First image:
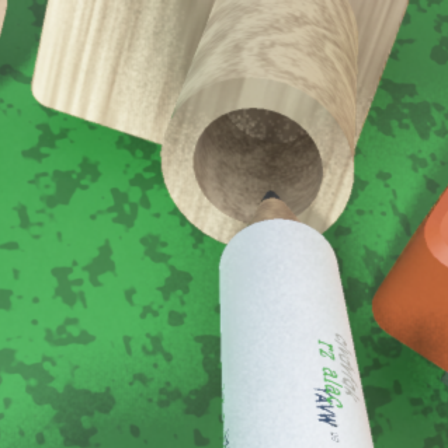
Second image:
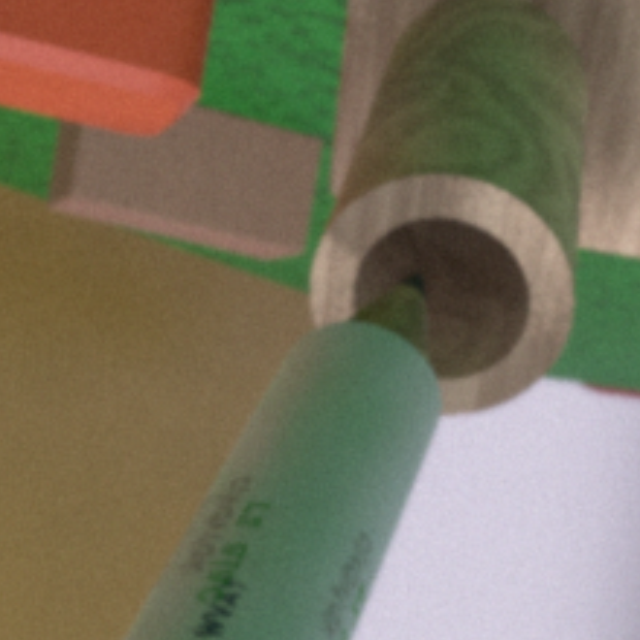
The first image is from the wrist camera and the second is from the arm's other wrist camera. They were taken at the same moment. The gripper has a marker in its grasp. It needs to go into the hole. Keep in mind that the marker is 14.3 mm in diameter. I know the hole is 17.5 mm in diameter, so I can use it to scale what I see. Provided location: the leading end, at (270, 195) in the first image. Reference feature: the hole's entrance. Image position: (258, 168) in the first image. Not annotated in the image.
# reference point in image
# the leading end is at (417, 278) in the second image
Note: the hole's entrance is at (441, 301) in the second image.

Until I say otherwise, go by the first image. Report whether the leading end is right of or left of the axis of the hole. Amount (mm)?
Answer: right, 2.3 mm

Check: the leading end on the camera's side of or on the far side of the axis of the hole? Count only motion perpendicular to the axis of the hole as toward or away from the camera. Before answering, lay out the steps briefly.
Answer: The first image: leading end at (270, 195), hole at (258, 168)
The second image: leading end at (417, 278), hole at (441, 301)
Let g be the gap along the axis, d the offset away from the first image's camera, and s the offset to the right in the first image
s ≈ 2.3 mm
In the first image it looks 3.2 mm out along the axis: 0.42 g + 0.91 d - 0.01 s = 3.2
In the second image it looks -1.6 mm out along the axis: 0.45 g - 0.88 d + 0.15 s = -1.6
Solving: g = 1.4 mm, d = 2.9 mm
So: far side
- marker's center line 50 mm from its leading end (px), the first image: (293, 402)
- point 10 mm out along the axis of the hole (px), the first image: (252, 200)
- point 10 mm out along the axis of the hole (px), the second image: (430, 349)
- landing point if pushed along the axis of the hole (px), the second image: (418, 272)
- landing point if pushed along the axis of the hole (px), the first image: (271, 190)

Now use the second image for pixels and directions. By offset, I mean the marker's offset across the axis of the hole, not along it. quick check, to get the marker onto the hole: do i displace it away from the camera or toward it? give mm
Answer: away from the camera, 2.4 mm

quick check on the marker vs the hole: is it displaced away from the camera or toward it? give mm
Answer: toward the camera, 2.4 mm
